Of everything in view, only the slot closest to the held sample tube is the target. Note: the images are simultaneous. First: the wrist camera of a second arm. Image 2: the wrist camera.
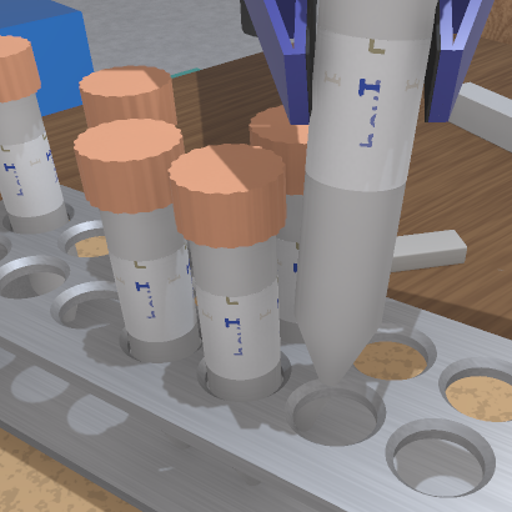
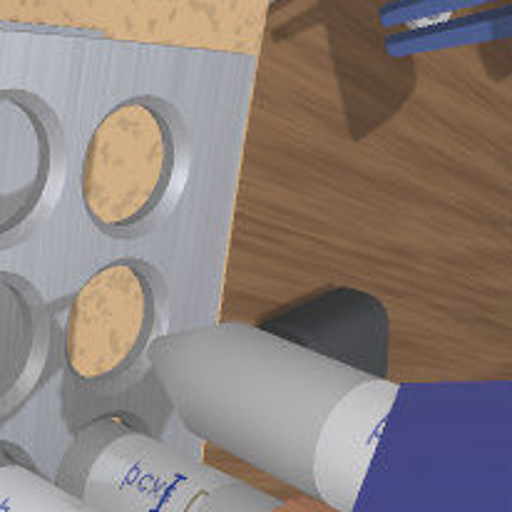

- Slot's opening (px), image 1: [335, 409]
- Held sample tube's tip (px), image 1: [329, 379]
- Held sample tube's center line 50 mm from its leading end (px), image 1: [356, 165]
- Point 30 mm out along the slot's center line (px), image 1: [338, 308]
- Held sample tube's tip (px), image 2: [159, 349]
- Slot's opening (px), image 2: [119, 327]
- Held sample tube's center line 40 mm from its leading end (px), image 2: [320, 426]
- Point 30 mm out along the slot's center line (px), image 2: [243, 378]
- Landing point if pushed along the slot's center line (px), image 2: [121, 334]
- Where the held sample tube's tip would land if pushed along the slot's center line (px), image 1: [328, 409]

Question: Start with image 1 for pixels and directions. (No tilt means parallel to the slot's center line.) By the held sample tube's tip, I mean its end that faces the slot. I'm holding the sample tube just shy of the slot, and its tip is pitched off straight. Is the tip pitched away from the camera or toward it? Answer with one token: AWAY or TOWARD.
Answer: TOWARD

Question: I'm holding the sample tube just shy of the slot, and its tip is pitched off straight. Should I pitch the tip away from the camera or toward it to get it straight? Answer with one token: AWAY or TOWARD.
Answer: AWAY

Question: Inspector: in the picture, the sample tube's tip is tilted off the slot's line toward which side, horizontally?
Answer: Left
